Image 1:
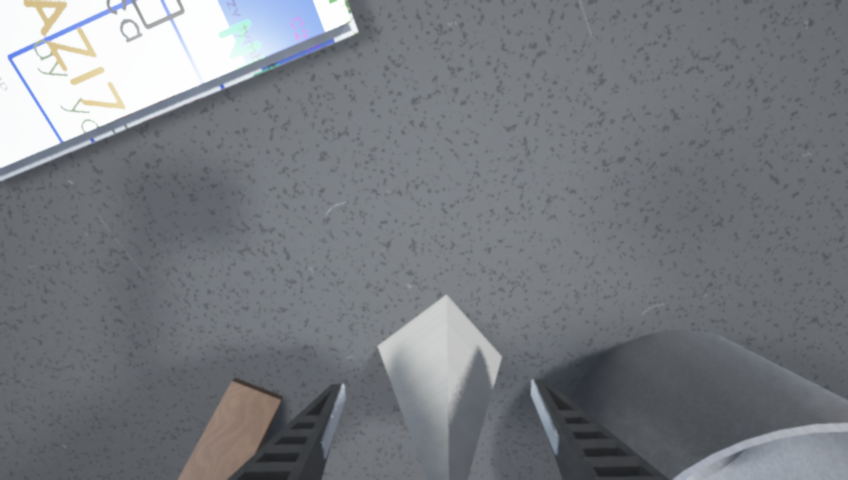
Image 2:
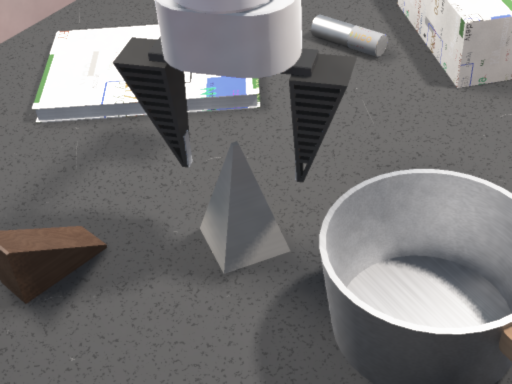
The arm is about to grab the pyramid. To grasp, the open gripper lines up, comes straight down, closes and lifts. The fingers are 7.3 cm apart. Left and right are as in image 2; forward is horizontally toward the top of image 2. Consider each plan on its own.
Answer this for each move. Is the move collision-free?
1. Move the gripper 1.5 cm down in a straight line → Yes
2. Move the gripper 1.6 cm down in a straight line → Yes
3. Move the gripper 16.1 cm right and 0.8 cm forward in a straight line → Yes
